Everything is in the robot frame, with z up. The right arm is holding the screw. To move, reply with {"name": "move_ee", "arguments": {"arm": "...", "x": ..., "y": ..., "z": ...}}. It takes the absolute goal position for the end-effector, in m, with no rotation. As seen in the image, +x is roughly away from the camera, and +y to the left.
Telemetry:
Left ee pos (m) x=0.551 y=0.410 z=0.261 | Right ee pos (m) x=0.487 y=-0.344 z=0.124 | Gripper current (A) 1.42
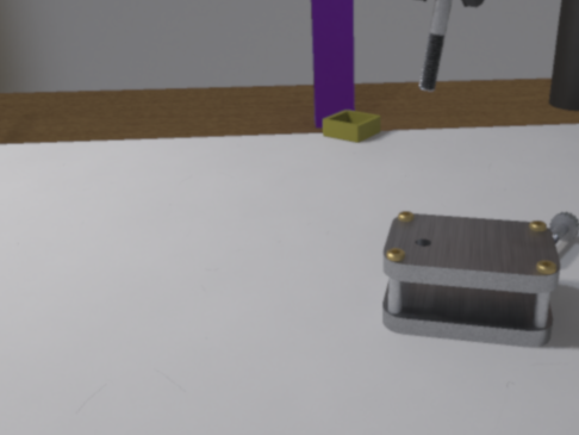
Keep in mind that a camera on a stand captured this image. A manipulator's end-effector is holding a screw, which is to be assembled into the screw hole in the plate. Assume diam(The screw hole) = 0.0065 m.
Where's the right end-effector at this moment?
x=0.487 y=-0.344 z=0.124
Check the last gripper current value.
1.42 A
